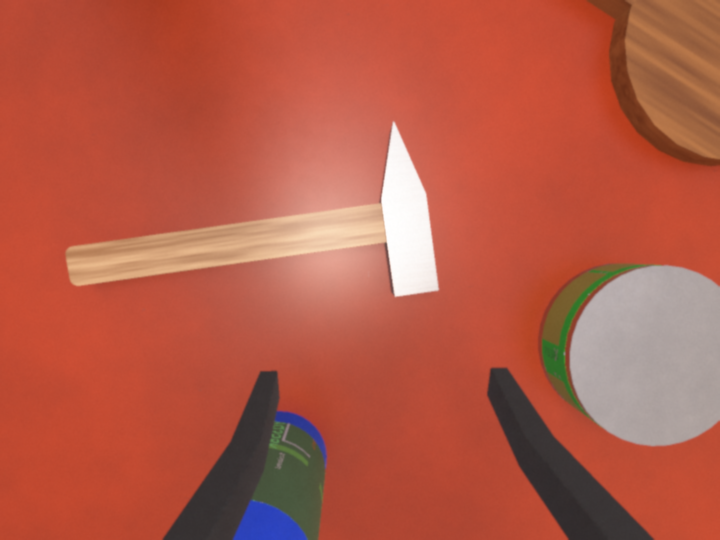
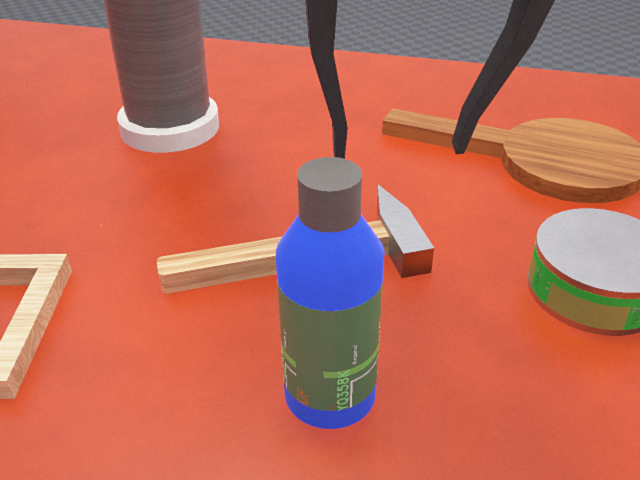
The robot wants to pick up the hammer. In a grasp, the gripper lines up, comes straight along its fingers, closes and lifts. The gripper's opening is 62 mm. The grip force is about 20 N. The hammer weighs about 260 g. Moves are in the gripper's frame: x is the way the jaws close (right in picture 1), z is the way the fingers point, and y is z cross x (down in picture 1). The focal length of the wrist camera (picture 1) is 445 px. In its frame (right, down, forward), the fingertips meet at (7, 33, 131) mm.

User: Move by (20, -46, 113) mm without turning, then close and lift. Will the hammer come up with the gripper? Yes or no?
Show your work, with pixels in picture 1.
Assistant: Open fingertips: (347, 161) and (473, 161)
Their height above the table: 17 mm
Way in: clear.
The fingers overlap it by 6 mm from their tips.
Width at the pads: 14 mm
Once gripped, the pads press on it about 15° from head-on.
Weight: about 260 g
Center of mass: (385, 228)
The pads can hold that.
Answer: Yes

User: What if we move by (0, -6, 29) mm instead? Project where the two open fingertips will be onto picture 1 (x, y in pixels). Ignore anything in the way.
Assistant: (289, 320) and (466, 318)

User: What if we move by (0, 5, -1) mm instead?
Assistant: (279, 402) and (487, 399)
